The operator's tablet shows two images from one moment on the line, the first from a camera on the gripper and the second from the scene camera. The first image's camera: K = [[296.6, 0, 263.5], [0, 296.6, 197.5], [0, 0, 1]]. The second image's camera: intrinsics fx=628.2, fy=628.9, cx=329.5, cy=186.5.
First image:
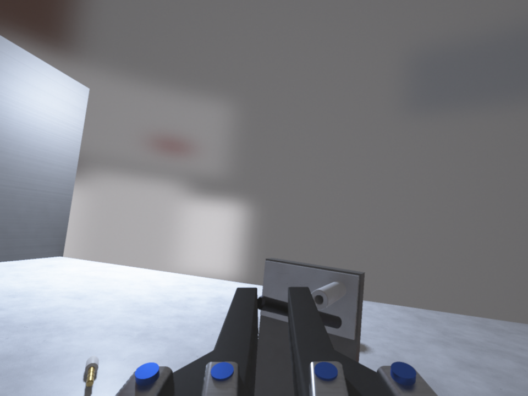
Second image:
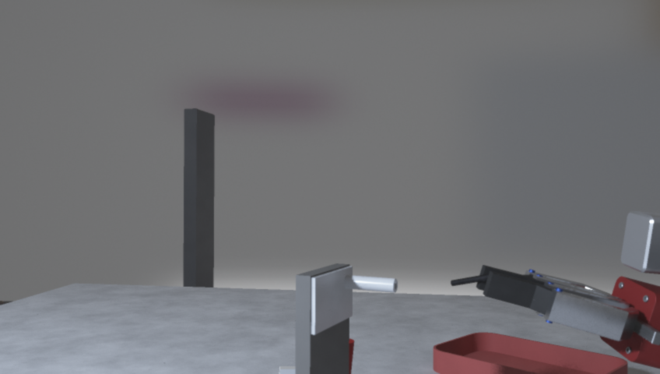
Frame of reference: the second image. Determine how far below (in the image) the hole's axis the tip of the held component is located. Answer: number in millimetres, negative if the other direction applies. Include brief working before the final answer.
Tip at (452, 283), hole at (395, 285)
Gap along the axis ≈ 38.0 mm
Pushed straight in, it lands at (404, 279)
Its miss has a component of 6.7 px up in the image
Scale that way ≈ 1.31 px/mm
Offset = 6.7 / 1.31 = 5.1 mm
Answer: -5.1
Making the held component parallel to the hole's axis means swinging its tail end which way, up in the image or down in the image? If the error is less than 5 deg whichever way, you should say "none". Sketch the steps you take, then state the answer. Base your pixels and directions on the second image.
Tip at (452, 283)
30 mm back along its center line: (482, 278)
If it were straight, that would be at (492, 286)
The difference has a component of 7.1 px up in the image
At about 1.38 px/mm, that's 7.1 / 1.38 = 5.1 mm
Its tail end leans asin(5.1 / 30) = 10° that way, so its tip points down in the image
Answer: Down
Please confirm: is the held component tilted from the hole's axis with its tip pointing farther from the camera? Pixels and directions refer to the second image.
Yes
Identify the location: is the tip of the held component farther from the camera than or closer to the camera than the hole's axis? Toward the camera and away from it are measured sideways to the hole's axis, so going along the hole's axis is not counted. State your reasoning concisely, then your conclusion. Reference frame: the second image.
The second image: tip at (452, 283), hole at (395, 285)
The first image: tip at (338, 322), hole at (318, 299)
Let g be the gap along the axis, d the offset away from the second image's camera, and s the offset downward in the second image
s ≈ -5.1 mm
In the second image it looks 42.3 mm out along the axis: 0.95 g + 0.31 d = 42.3
In the first image it looks -2.6 mm out along the axis: 0.36 g - 0.65 d + 0.67 s = -2.6
Solving: g = 38.1 mm, d = 19.8 mm
Answer: Farther
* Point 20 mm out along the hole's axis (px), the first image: (305, 306)
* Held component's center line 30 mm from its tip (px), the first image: (280, 307)
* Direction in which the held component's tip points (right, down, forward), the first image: [0.79, 0.38, 0.48]
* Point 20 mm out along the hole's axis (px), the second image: (421, 287)
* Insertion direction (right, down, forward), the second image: [-0.91, -0.01, 0.41]
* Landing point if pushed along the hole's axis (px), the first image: (357, 304)
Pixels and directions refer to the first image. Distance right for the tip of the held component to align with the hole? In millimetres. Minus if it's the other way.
-20.6
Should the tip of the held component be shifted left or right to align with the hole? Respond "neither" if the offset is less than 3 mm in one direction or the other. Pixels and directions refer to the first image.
Left
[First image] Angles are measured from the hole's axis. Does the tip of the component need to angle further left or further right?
Further left
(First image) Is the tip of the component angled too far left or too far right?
Too far right
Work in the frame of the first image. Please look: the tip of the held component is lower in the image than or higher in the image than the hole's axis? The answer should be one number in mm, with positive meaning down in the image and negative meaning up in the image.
0.6
